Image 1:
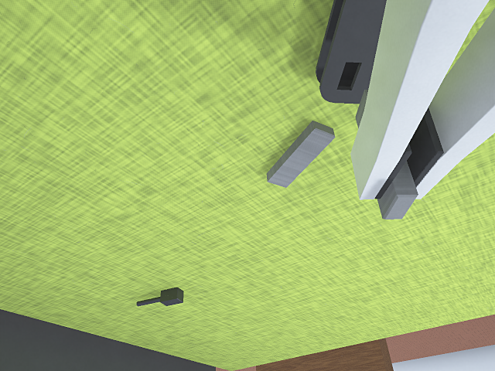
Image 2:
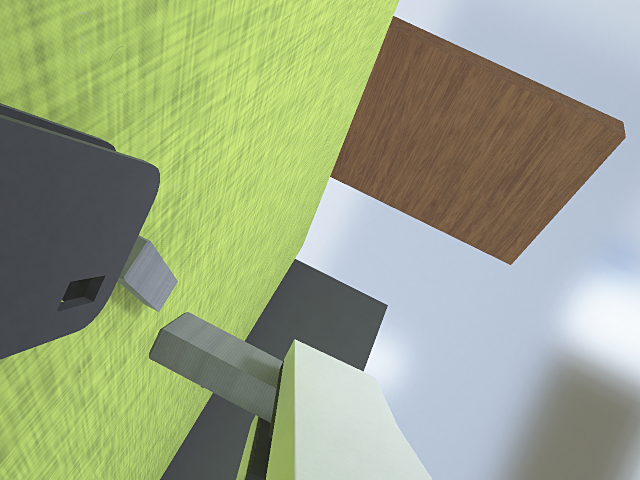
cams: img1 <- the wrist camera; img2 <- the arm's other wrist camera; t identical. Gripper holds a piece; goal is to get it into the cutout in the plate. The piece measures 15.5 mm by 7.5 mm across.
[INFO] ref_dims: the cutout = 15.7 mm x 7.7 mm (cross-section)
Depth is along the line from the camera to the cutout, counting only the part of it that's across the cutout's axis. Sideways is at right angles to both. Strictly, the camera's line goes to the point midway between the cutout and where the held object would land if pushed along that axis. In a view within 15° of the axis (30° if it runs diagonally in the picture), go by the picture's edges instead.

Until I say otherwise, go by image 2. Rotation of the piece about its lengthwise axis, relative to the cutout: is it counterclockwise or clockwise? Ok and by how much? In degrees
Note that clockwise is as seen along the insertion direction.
4° counterclockwise

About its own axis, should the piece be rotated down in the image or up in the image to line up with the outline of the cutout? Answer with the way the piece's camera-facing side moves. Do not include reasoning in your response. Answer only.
Up

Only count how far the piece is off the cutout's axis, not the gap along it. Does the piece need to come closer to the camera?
No.

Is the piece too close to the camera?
Yes.

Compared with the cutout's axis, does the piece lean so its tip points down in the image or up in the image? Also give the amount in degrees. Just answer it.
0°

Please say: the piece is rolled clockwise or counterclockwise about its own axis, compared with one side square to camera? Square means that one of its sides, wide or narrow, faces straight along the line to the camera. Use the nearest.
Counterclockwise
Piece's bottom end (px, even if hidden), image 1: (367, 102)
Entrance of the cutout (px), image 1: (349, 76)
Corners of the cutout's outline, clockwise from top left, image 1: (346, 62), (362, 62), (351, 90), (336, 89)
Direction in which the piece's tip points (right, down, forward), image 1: [-0.02, -0.81, 0.58]
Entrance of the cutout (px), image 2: (82, 292)
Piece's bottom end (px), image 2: (167, 332)
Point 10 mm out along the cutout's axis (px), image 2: (118, 311)
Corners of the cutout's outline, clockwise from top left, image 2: (70, 281), (105, 275), (93, 301), (56, 311)
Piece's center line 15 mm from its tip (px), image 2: (224, 362)
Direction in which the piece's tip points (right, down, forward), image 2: [-0.89, -0.46, 0.03]
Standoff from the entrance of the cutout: 23.9 mm
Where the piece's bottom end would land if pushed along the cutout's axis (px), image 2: (77, 285)
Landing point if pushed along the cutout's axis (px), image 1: (356, 70)
